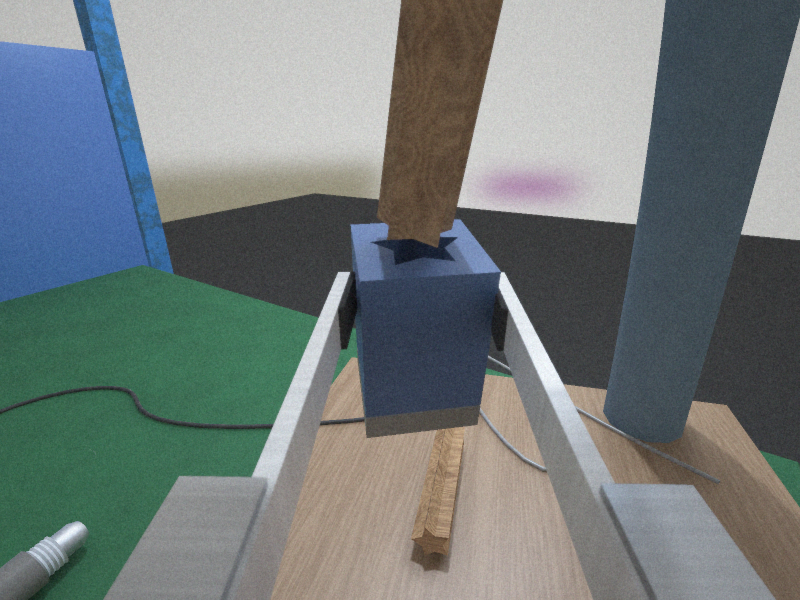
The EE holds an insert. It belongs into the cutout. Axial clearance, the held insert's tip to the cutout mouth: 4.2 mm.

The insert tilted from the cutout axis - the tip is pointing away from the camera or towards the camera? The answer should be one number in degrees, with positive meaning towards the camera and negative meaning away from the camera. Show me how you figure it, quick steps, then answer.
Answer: If it were straight, the insert would be seen about 68° from end-on
It's seen about 65° from end-on
Its rear end leans 68 - 65 = 3° towards the camera, so its tip points away from the camera
=> -3

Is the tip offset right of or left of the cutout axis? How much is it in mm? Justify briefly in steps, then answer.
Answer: Tip at [413, 228], cutout at [417, 245]
Gap along the axis ≈ 4.2 mm
Pushed straight in, it lands at [413, 239]
Its miss has a component of 4.2 px left
Scale that way ≈ 2.79 px/mm
Offset = 4.2 / 2.79 = 1.5 mm
=> left, 1.5 mm

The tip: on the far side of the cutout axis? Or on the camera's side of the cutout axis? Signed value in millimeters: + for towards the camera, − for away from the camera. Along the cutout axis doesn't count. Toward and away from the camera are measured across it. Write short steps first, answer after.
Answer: Tip at [413, 228], cutout at [417, 245]
Gap along the axis ≈ 4.2 mm
Pushed straight in, it lands at [413, 239]
Its miss has a component of 6.1 px away from the camera
Scale that way ≈ 1.13 px/mm
Offset = 6.1 / 1.13 = 5.4 mm
=> -5.4

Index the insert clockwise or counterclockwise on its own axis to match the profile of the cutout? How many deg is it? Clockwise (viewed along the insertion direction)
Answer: counterclockwise, 13°

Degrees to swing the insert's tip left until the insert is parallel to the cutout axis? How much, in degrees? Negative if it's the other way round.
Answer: -7
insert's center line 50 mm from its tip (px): [440, 73]
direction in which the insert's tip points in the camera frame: [-0.13, 0.81, 0.57]
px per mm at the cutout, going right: 2.8
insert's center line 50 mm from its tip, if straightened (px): [418, 70]
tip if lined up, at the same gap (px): [418, 234]
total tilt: 8°
